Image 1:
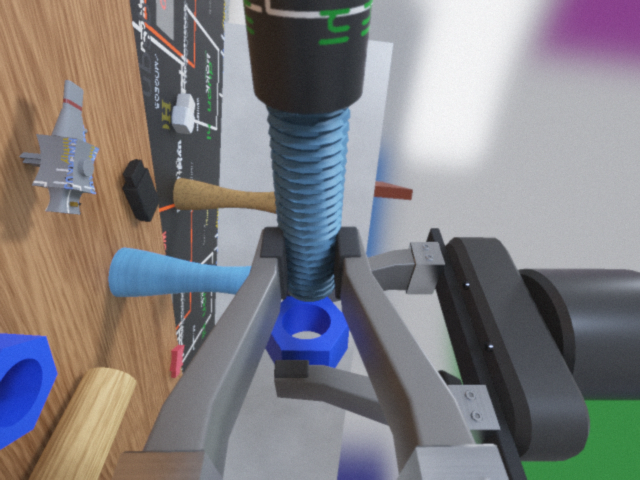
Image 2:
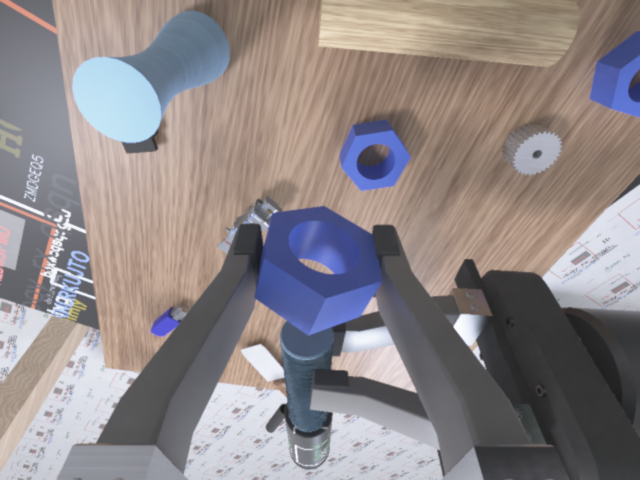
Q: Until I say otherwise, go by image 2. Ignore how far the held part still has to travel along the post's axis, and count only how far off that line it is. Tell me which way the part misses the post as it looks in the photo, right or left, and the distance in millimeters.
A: Right, 1.5 millimeters

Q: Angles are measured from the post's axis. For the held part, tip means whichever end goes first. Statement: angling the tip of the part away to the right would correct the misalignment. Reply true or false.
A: true

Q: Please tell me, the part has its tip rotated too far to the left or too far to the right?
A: Too far to the left.

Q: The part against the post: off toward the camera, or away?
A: away

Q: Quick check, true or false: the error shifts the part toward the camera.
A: False

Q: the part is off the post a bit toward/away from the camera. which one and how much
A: away, 1.7 mm
